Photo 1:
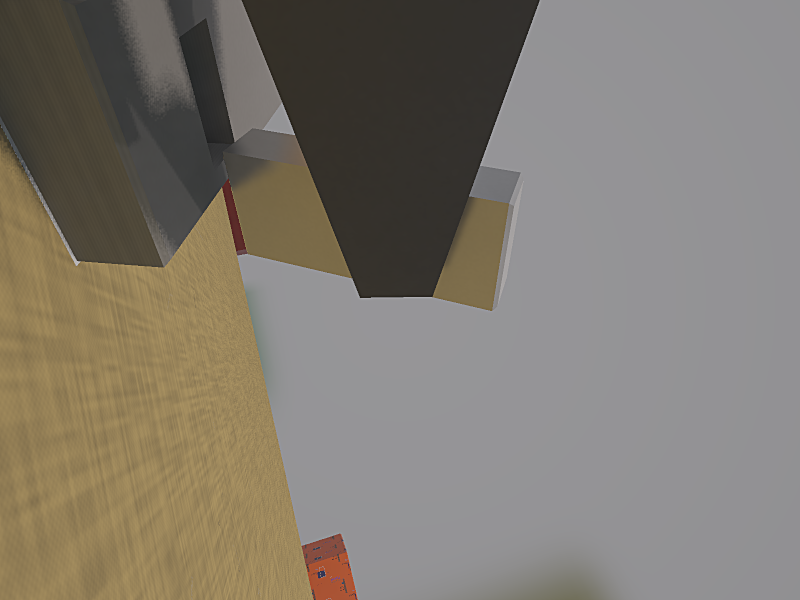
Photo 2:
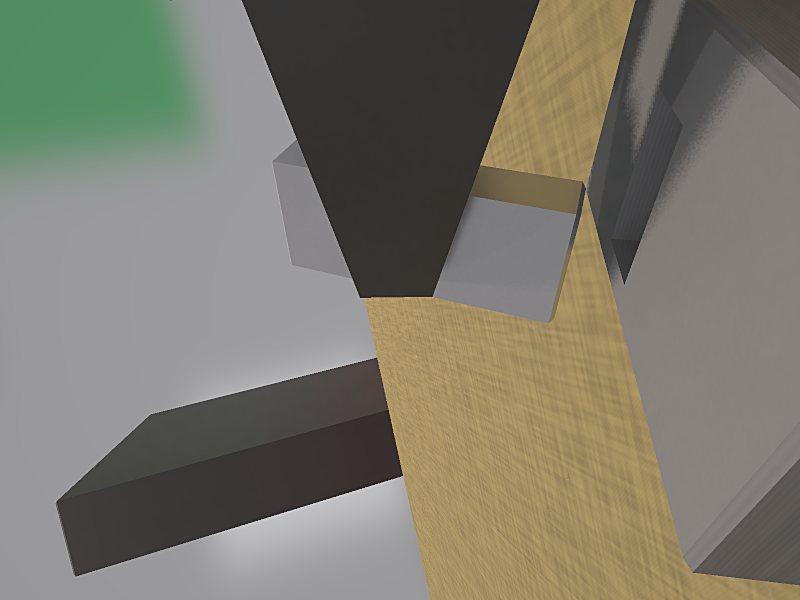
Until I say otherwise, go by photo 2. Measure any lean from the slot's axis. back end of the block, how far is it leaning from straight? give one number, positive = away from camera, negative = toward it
+11°
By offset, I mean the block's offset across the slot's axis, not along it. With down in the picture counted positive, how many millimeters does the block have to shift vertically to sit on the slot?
-10.2 mm
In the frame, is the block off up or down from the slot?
down
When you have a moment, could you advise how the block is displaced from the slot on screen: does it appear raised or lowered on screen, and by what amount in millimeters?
Lowered, 10.2 mm
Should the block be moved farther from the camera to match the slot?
No
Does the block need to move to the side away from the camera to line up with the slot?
No
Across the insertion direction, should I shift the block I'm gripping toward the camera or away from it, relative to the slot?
I should shift it toward the camera.
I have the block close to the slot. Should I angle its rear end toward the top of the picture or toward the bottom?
Bottom
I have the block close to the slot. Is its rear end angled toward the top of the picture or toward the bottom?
Top
